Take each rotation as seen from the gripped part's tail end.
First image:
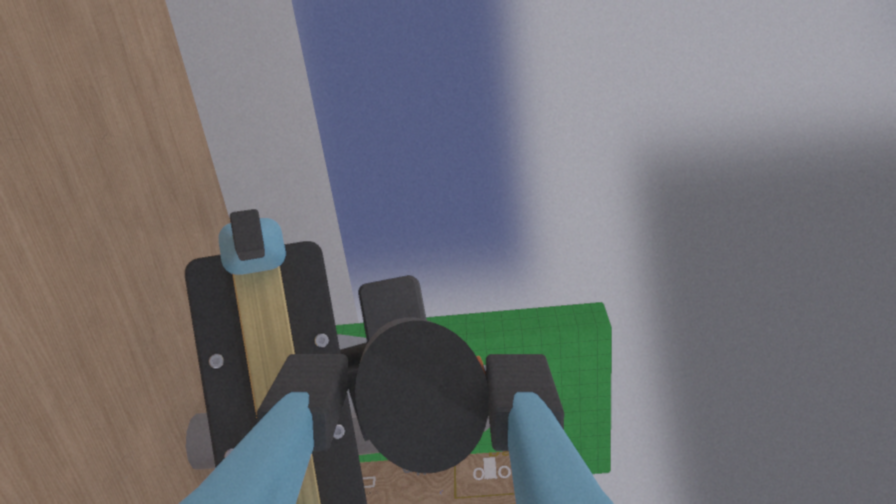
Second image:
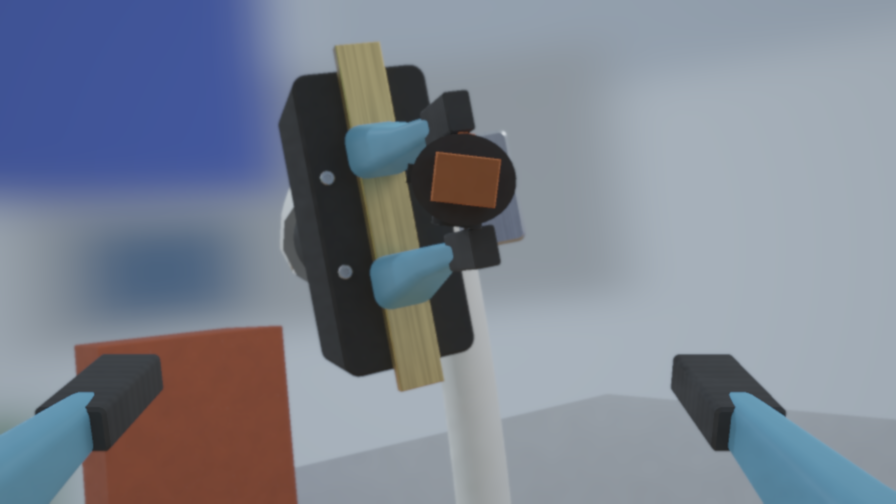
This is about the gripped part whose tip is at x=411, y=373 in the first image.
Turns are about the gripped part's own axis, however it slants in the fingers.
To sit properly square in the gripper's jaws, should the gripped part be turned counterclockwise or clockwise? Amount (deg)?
clockwise, 17 deg
